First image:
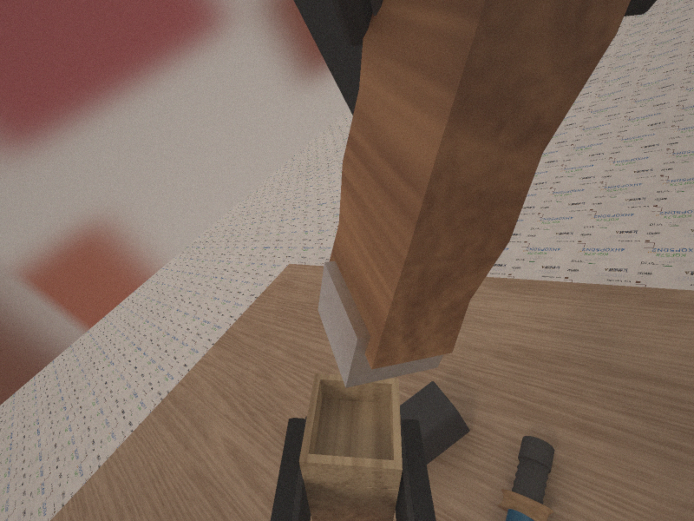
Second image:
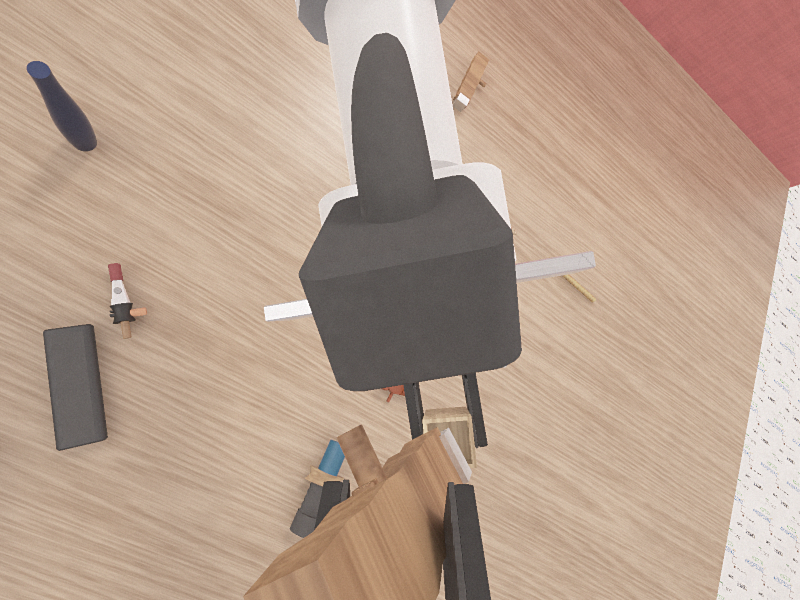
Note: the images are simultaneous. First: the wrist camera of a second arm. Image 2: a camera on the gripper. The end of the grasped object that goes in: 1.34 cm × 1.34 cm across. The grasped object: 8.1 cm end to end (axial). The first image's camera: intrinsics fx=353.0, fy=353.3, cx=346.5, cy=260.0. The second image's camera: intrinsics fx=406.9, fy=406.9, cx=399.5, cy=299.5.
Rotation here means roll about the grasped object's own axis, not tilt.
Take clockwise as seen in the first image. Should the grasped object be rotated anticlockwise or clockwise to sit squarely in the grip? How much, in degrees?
clockwise, 29.7 degrees

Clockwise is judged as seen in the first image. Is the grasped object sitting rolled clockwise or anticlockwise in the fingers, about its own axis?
anticlockwise
